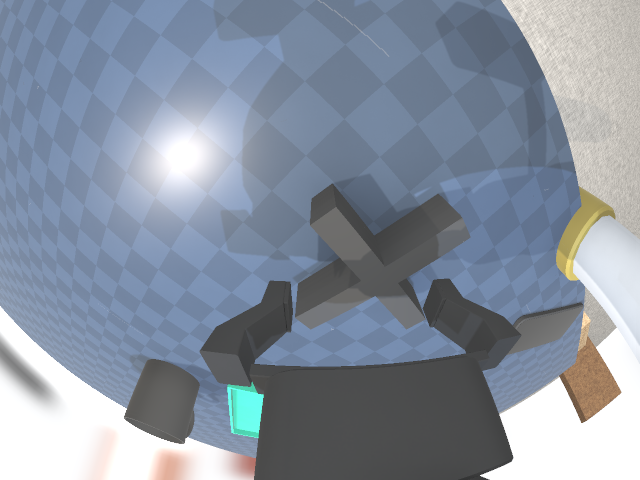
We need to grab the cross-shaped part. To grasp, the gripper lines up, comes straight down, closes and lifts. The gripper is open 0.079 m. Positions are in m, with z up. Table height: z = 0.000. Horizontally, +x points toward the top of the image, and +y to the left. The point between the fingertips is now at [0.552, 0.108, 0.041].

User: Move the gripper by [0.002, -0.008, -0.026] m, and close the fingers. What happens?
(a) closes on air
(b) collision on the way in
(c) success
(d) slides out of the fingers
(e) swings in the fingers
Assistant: c

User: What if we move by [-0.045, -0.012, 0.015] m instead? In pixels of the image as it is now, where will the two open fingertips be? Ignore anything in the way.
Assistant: [314, 362] and [431, 355]

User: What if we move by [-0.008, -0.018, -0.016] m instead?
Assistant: [324, 288] and [441, 285]
